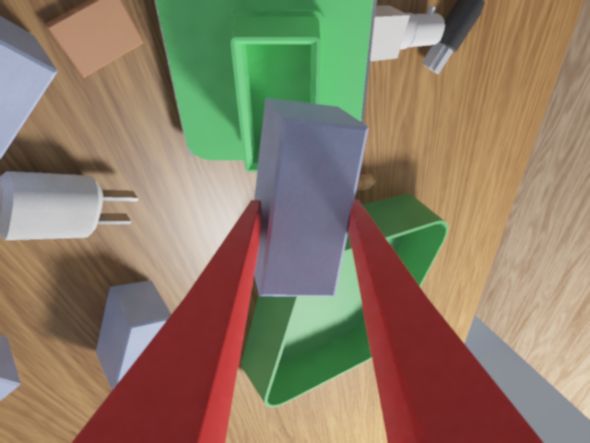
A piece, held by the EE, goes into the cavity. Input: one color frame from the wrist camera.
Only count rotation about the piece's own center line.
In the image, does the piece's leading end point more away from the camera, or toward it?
Away
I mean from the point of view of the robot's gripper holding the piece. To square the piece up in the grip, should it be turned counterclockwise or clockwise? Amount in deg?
9 degrees counterclockwise
